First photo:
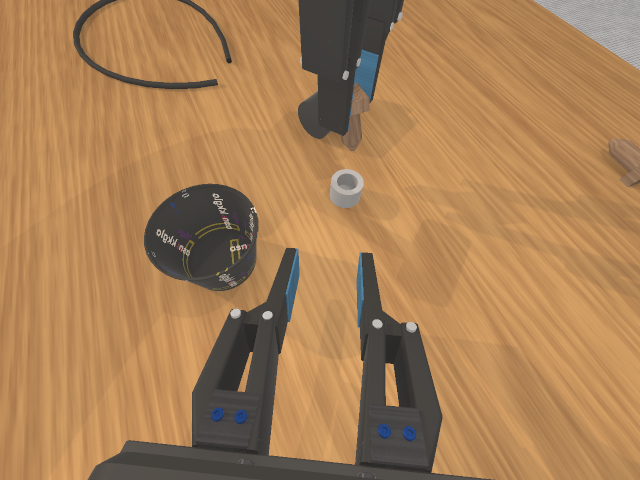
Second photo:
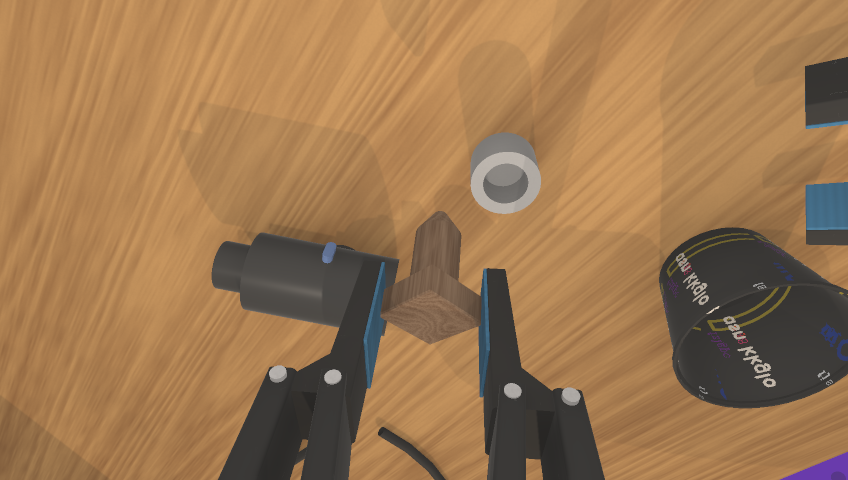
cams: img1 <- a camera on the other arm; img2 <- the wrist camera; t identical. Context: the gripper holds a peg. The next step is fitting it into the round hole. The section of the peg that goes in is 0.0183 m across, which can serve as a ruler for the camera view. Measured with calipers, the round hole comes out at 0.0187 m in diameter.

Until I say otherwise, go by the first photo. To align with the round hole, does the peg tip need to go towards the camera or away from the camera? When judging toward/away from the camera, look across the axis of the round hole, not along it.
Towards
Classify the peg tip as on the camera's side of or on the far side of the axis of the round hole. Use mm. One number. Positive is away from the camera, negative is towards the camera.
28
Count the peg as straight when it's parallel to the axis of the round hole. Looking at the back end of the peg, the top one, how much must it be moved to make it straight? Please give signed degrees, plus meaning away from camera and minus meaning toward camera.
-7°
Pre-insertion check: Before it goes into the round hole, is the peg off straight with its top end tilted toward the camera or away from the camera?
Its top end is tilted 7° away from the camera.
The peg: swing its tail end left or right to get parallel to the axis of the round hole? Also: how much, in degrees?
15° right
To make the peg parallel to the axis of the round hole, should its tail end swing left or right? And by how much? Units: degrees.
15° right
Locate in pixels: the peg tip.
(353,149)
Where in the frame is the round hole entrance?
(347,181)
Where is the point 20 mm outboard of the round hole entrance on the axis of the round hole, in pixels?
(350,166)
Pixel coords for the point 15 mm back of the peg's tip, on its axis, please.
(351,134)
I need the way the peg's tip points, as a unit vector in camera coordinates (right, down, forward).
[0.20, 0.59, 0.78]
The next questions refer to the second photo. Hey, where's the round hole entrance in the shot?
(505,184)
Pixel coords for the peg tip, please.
(440,215)
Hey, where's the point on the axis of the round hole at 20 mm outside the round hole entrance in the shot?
(508,208)
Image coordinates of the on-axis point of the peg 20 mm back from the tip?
(436,253)
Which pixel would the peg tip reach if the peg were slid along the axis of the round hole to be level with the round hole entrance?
(441,201)
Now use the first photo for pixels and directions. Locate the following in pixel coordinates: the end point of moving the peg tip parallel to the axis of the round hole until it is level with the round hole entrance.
(351,158)
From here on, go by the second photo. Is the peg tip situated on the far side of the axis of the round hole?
Yes
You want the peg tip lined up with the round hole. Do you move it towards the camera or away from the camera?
Towards
